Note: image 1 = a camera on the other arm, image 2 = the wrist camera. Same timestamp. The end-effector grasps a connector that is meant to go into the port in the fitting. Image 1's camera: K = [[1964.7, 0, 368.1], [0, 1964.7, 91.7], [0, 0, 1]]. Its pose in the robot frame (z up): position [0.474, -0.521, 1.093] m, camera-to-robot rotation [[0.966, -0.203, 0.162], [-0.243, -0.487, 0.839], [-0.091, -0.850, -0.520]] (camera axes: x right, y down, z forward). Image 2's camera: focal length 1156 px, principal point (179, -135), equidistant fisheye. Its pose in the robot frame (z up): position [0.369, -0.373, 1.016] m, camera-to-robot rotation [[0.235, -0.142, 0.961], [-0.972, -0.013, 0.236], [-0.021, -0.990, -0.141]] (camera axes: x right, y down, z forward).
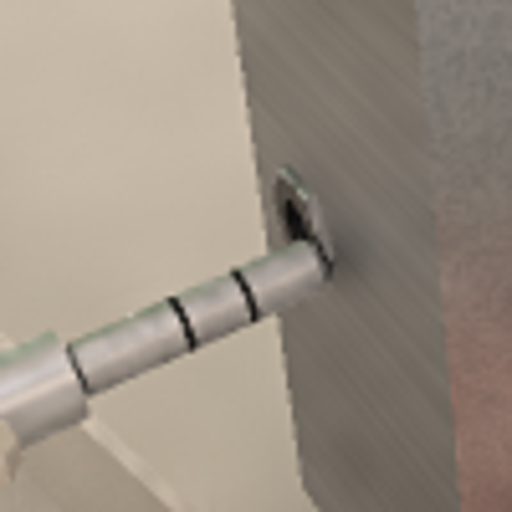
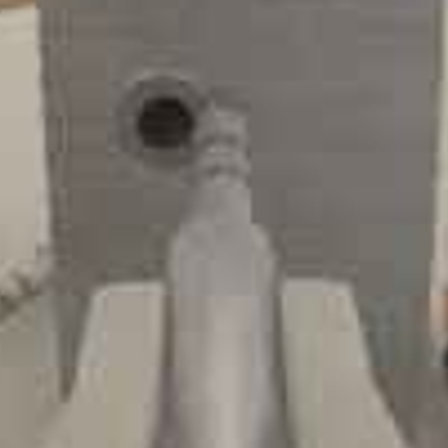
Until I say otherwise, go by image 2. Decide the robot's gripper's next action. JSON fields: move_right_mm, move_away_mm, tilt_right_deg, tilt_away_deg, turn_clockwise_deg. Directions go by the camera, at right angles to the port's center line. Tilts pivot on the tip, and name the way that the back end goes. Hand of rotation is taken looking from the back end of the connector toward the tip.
{"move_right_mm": -6.7, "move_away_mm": 0.1, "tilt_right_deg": -1, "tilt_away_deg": -5, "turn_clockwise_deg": 0}
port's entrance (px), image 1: (297, 229)
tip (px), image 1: (319, 262)
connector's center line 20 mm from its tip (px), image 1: (155, 335)
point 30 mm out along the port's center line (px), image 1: (47, 317)
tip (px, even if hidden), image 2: (219, 126)
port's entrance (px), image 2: (165, 123)
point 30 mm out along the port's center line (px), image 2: (153, 229)
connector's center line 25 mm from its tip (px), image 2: (221, 231)
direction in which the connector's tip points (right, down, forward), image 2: [0.02, -0.23, 0.97]
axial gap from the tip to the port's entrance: 0.3 mm
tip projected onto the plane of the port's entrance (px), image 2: (219, 125)
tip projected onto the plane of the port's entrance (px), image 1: (322, 261)

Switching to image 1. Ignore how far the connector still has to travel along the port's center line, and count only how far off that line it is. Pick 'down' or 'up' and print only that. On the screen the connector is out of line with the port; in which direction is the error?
down

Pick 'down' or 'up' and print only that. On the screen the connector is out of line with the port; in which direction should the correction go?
up

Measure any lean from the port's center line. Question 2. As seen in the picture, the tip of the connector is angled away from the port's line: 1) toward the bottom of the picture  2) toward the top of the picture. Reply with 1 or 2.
2
